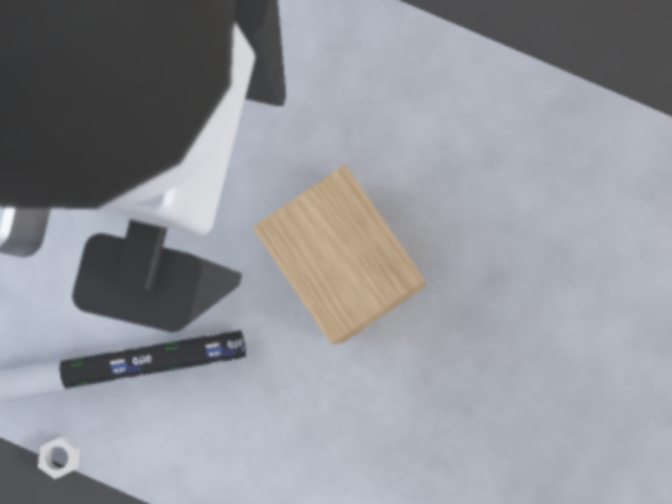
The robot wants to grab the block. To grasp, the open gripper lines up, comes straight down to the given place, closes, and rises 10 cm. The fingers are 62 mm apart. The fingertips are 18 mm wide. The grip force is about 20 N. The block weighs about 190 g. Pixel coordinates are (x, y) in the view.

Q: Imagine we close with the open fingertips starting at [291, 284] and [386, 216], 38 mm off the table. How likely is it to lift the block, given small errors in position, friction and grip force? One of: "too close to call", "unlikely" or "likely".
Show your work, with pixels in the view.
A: Way in: clear.
The fingers overlap it by 44 mm from their tips.
Width at the pads: 56 mm
Once gripped, the pads press on it head-on.
Weight: about 190 g
Center of mass: [344, 259], 6 mm horizontally from the middle of where it's gripped
The pads can hold that.
Answer: likely
